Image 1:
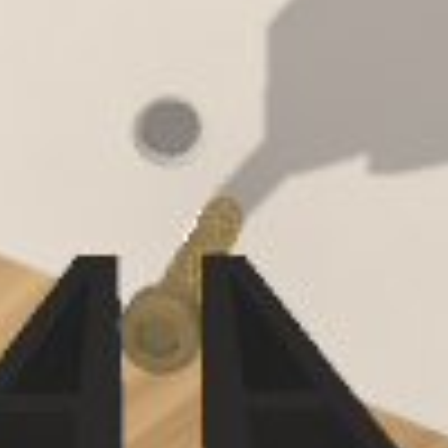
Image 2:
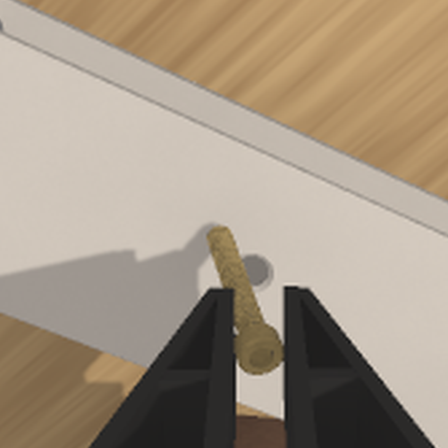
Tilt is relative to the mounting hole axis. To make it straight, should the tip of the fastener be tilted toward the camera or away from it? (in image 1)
The tip should be tilted 9° toward the camera.

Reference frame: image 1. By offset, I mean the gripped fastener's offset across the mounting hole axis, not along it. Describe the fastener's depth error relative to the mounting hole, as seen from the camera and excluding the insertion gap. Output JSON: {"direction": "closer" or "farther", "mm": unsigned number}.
{"direction": "farther", "mm": 7.7}

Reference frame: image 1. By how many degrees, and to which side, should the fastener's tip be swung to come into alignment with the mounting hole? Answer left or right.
11 degrees, left

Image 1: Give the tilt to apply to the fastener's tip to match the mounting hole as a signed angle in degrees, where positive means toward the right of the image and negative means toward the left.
-11°

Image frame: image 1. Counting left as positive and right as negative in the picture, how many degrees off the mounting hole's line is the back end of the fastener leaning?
11°

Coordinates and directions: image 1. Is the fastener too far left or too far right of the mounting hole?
right

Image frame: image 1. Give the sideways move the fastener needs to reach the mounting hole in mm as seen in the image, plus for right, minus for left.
-4.3 mm

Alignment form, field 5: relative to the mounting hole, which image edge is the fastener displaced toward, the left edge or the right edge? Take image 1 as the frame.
Right edge
